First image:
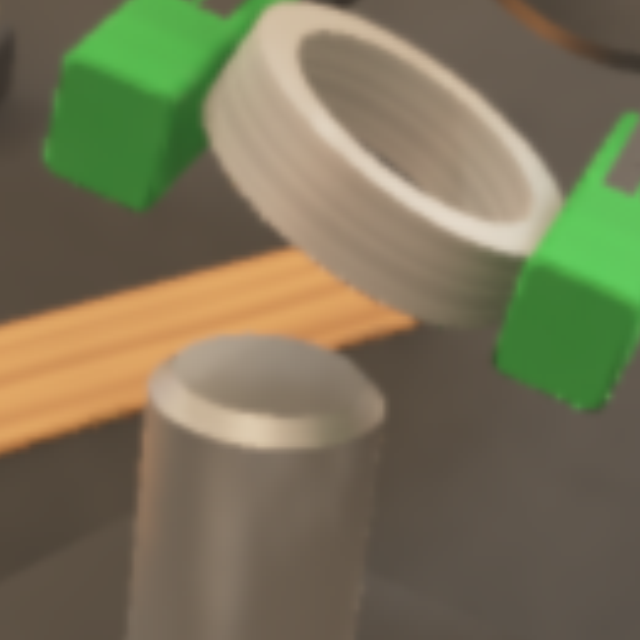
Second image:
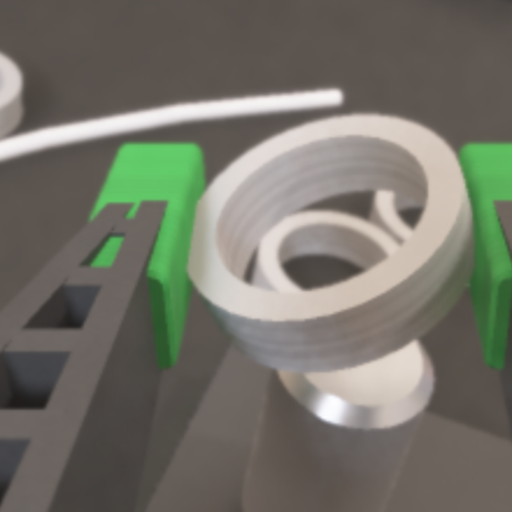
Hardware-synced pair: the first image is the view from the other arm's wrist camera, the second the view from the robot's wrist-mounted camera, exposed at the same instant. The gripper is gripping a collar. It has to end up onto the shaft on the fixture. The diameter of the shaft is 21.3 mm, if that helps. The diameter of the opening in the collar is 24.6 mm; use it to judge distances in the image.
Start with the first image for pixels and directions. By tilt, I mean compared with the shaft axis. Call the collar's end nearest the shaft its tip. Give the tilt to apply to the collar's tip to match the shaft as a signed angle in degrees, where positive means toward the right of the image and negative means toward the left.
+27°
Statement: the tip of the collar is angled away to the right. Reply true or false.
false
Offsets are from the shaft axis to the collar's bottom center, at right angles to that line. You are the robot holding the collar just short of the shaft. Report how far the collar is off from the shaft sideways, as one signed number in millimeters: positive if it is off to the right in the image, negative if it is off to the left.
+6 mm
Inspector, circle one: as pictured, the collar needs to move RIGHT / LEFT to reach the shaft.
Left
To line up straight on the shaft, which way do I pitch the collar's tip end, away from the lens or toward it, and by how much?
Toward the lens, 5°
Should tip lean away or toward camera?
toward
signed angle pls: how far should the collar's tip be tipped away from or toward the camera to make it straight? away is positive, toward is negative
-5°
